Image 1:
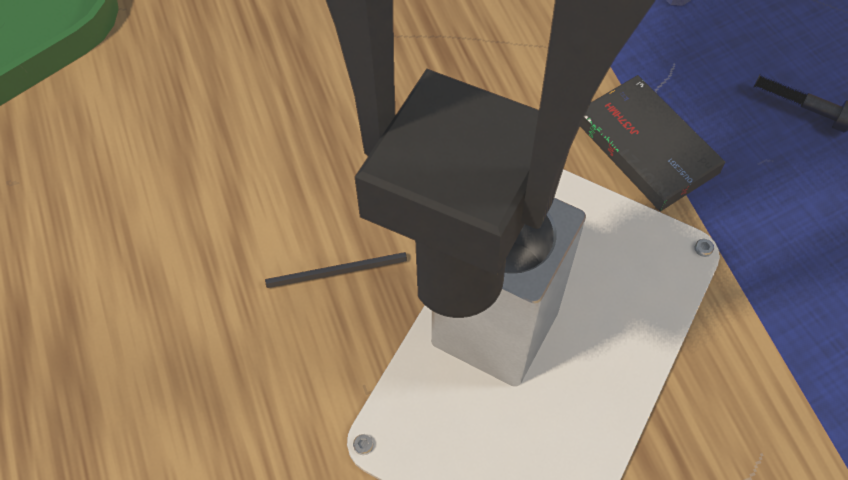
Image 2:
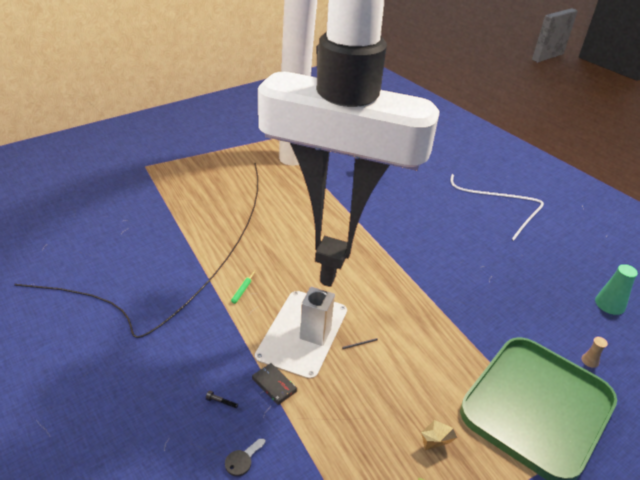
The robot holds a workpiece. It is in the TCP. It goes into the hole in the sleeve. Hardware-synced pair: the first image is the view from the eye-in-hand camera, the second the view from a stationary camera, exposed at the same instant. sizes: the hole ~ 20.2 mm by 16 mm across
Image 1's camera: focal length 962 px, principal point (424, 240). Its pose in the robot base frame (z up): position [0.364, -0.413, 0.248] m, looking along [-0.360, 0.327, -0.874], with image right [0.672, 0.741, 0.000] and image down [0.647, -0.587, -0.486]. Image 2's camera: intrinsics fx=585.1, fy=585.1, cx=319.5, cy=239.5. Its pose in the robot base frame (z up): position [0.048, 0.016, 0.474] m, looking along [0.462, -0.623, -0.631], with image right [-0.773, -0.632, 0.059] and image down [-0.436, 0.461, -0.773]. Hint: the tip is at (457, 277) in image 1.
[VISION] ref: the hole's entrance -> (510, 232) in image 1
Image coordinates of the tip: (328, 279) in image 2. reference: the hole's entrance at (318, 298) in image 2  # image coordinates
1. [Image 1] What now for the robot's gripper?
Tilt the workpiece's upper end 3° toward the camera, pivoting on its tip. Turn it 2° clockwise, as seen from its upper end. Shift the workpiece 10.3 mm right and 17.9 mm away from the camera. Then guide it straight in.

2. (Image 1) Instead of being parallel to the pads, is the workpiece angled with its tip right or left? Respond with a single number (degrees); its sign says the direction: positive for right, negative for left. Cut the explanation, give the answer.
+2
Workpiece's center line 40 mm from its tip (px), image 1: (460, 165)
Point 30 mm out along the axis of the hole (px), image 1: (521, 159)
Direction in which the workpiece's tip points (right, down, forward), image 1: [0.02, 0.53, 0.85]
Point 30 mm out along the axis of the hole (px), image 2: (320, 276)
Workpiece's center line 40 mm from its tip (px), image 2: (332, 251)
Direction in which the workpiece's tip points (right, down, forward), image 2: [-0.08, 0.74, 0.67]
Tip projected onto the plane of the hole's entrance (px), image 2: (328, 286)
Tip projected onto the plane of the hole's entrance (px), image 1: (456, 296)

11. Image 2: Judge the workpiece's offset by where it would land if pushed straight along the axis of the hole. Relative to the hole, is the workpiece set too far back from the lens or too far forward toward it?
Too far back from the lens, 18.6 mm.

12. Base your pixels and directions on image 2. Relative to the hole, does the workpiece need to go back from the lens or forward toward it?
Forward toward the lens, 18.6 mm.
